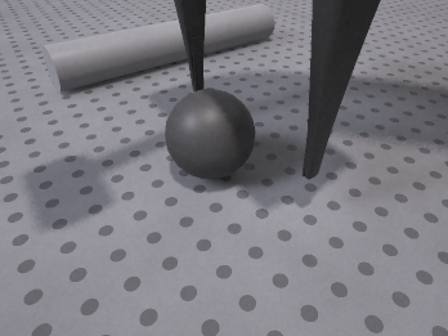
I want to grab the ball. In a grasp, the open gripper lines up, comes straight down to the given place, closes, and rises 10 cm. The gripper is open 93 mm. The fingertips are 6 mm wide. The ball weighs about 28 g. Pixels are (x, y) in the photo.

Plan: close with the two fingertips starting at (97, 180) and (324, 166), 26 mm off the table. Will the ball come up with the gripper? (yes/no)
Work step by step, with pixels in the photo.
Way in: clear.
Between the pads: nothing. They close 11 mm to the side of it.
Answer: no
